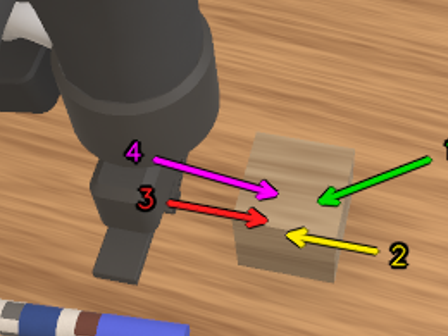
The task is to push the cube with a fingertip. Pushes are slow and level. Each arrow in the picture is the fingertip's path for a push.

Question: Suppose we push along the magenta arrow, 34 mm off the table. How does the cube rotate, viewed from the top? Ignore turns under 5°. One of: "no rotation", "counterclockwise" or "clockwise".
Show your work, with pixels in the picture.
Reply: The push goes from (155, 159) to (274, 193).
In the picture, it goes mostly right.
The center of mass is at (295, 207). Projected to the push's height, it's at (295, 197).
The push's line passes through the center of mass.
Pushing right, through the center of mass, slides it with almost no turn.
Answer: no rotation
